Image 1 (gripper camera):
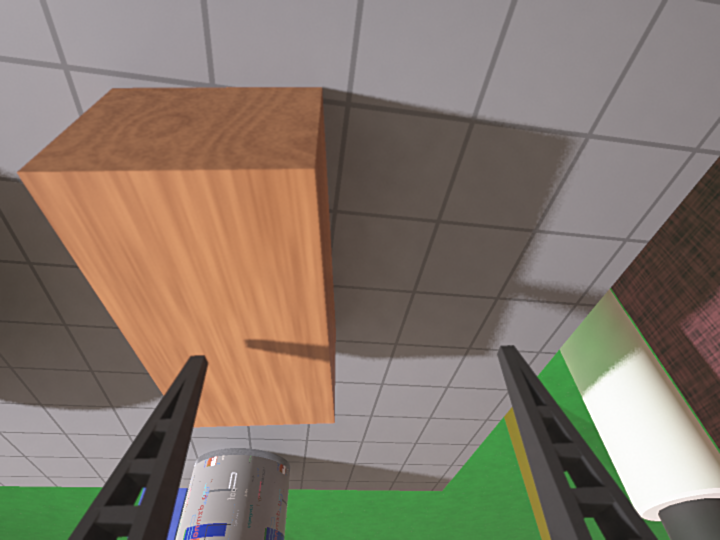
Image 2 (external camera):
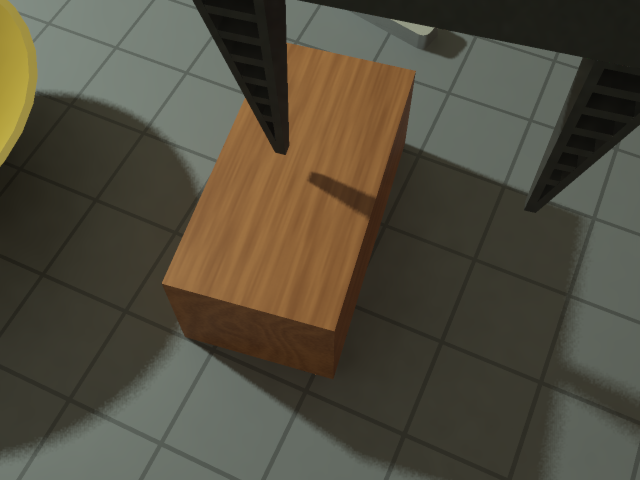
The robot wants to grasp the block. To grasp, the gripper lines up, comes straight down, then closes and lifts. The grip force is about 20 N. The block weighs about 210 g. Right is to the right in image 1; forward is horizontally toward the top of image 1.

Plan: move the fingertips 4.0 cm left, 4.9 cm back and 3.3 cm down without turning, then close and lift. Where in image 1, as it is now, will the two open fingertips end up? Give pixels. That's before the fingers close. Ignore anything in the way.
(161, 360) and (360, 354)

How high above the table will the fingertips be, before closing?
2.3 cm

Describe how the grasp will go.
It's held firmly, and lifts cleanly.
